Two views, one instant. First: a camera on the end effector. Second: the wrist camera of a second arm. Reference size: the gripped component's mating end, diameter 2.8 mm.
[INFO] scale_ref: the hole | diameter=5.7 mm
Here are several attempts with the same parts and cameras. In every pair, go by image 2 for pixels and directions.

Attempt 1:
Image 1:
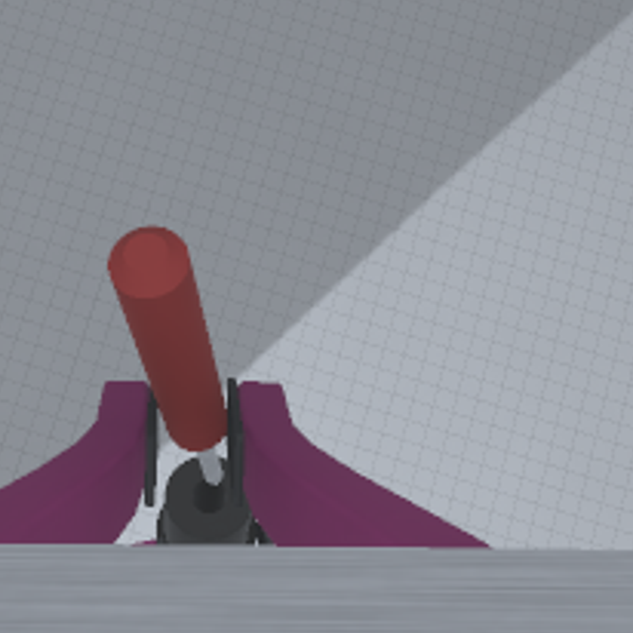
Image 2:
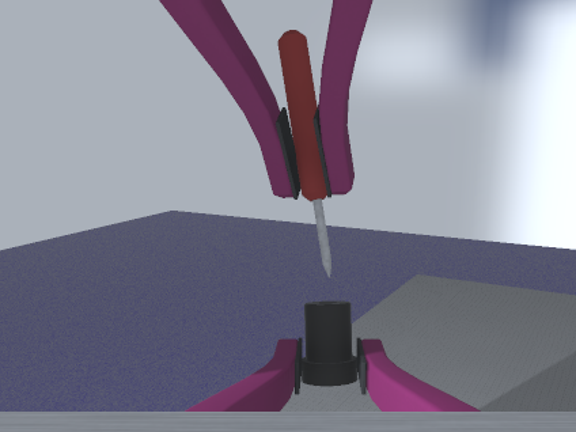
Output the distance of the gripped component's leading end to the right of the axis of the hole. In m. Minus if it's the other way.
0.0008

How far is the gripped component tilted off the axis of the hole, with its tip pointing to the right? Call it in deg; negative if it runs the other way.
7

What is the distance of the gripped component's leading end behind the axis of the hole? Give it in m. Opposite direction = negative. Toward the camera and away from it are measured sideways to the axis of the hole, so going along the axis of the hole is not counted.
-0.0008
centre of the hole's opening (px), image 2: [327, 302]
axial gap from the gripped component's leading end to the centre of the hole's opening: 0.0077 m

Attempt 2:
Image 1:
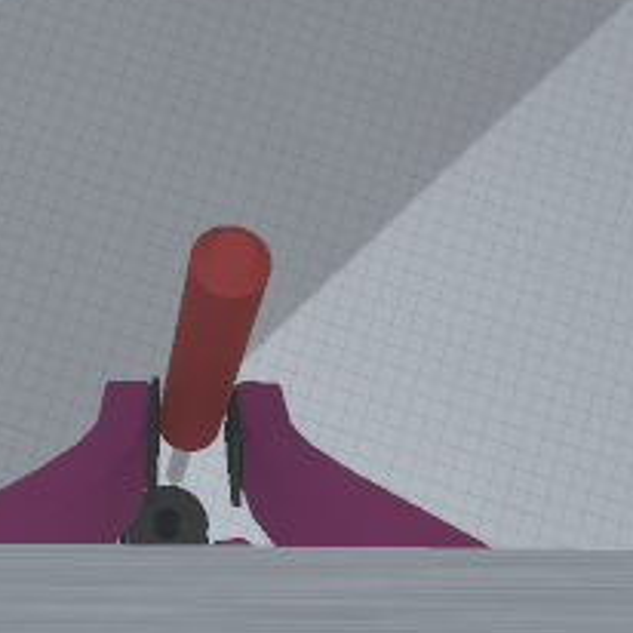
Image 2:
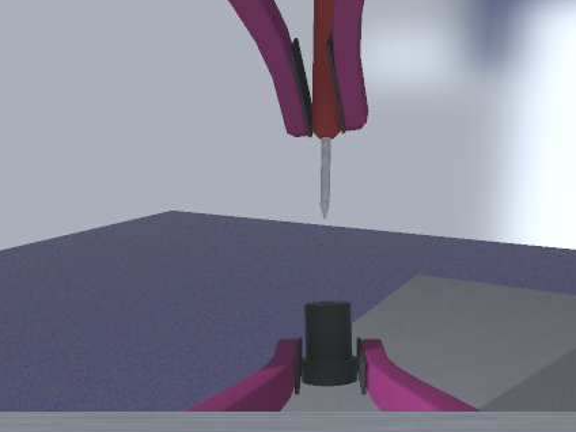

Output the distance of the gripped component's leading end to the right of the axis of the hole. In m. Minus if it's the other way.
-0.0002

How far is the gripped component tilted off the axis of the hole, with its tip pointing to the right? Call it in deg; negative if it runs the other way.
-3

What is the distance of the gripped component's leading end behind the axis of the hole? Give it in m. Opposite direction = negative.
-0.0015
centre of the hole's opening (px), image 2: [327, 302]
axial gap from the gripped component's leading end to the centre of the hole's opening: 0.0250 m

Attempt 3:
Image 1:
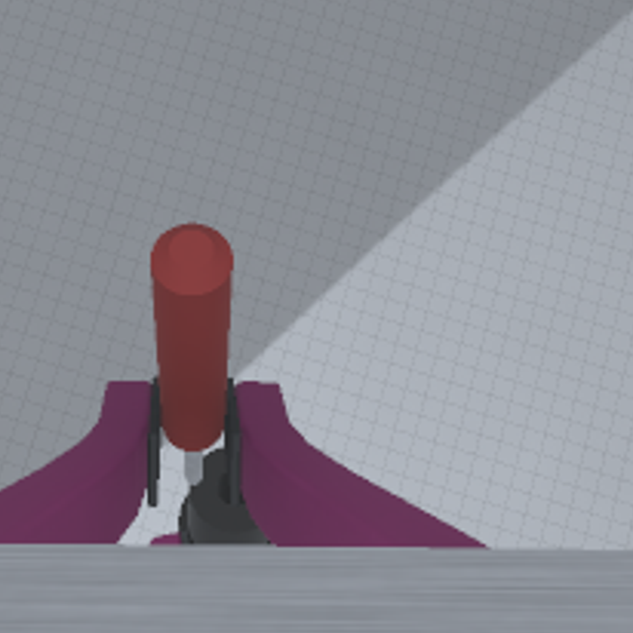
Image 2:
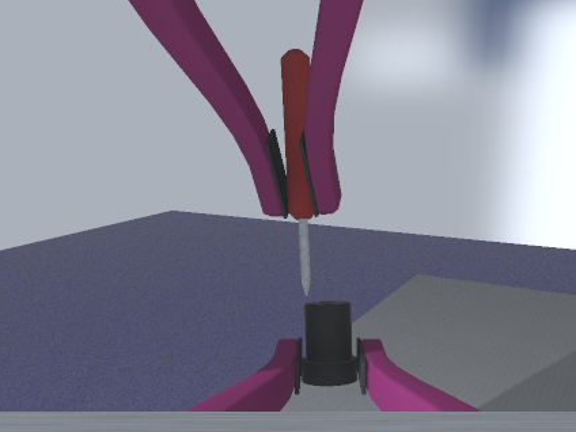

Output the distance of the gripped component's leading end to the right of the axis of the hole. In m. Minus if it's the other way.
-0.0063

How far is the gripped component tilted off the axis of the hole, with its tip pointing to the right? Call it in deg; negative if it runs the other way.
1

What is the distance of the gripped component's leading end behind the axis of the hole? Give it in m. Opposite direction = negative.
0.0012
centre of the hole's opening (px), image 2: [327, 302]
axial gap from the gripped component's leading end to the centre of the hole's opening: 0.0021 m

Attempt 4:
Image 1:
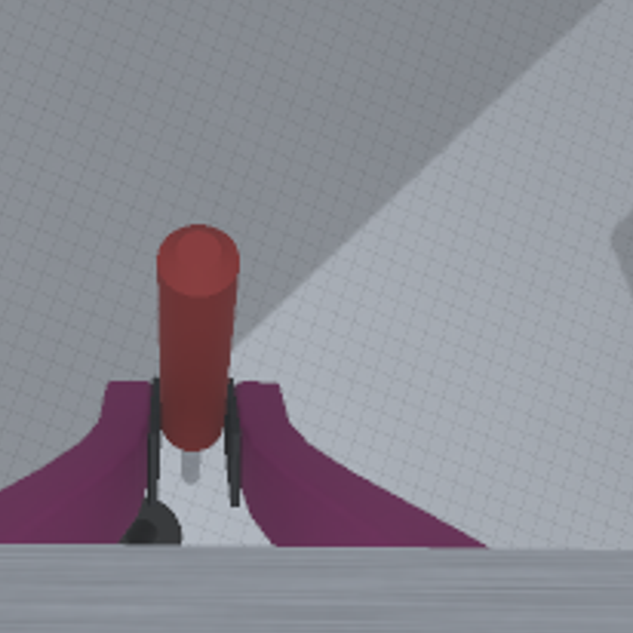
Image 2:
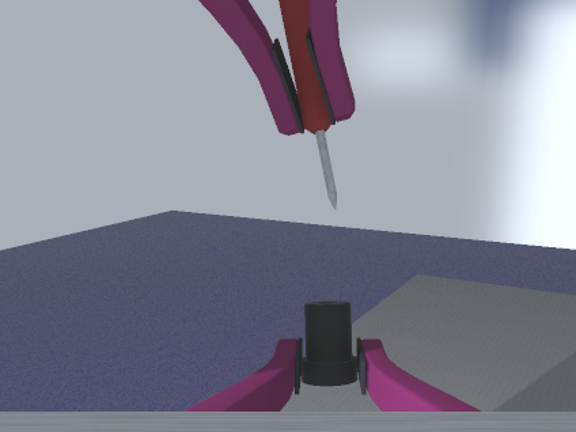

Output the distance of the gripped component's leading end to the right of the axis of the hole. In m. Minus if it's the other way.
0.0031

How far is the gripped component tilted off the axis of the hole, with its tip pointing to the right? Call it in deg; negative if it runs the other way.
10

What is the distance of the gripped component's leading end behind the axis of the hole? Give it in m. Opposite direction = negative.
-0.0005
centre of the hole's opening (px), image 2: [327, 302]
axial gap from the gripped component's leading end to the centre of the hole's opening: 0.0277 m

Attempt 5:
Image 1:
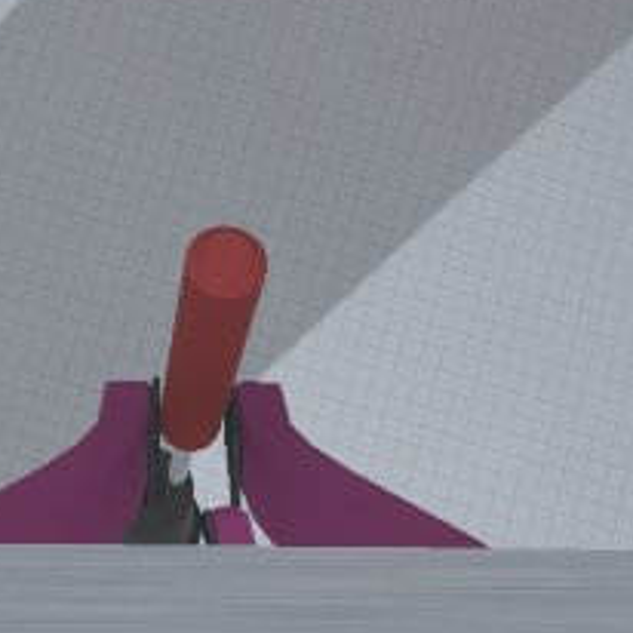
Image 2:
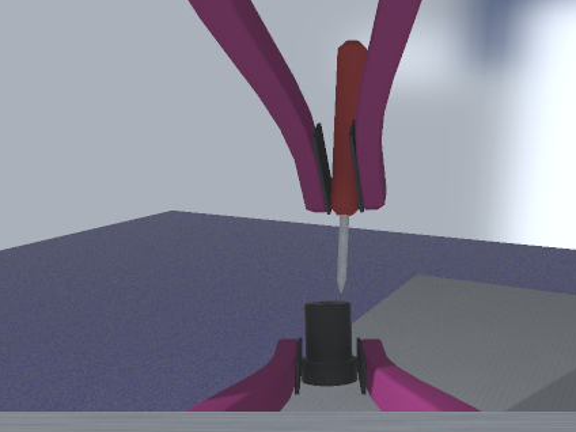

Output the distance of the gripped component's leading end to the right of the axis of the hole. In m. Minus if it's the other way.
0.0041

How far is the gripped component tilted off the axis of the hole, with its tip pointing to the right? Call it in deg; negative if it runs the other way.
-4

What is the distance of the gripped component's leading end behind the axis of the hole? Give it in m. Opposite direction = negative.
-0.0010
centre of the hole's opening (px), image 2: [327, 302]
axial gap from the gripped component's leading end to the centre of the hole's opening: 0.0028 m
